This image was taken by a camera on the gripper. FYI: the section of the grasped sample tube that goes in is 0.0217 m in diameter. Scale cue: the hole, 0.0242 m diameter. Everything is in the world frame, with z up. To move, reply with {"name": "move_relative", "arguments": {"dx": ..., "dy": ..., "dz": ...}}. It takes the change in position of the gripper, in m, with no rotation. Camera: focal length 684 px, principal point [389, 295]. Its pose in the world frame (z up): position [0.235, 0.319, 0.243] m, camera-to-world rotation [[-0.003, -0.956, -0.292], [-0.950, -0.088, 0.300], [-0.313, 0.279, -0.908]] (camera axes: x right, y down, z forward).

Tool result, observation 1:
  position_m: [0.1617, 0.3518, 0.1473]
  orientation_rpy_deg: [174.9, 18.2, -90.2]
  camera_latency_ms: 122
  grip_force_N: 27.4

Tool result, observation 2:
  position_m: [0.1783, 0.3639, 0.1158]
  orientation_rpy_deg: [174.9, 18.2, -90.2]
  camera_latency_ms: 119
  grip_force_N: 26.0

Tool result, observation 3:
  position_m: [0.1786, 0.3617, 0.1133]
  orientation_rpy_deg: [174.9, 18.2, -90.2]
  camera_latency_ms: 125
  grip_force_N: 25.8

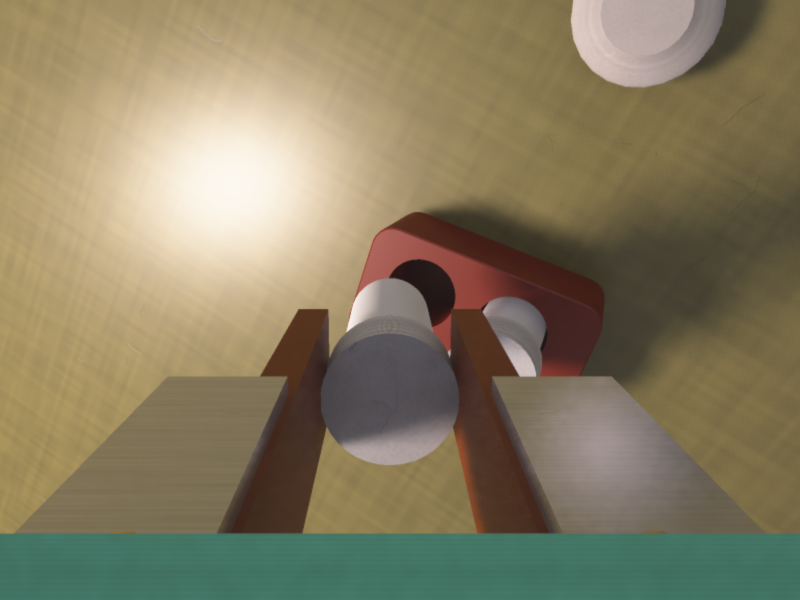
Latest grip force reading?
25.8 N

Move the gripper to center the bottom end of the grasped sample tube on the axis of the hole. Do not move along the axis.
{"name": "move_relative", "arguments": {"dx": -0.0045, "dy": 0.0013, "dz": 0.0000}}

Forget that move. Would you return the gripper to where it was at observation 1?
{"name": "move_relative", "arguments": {"dx": -0.0169, "dy": -0.0099, "dz": 0.0340}}
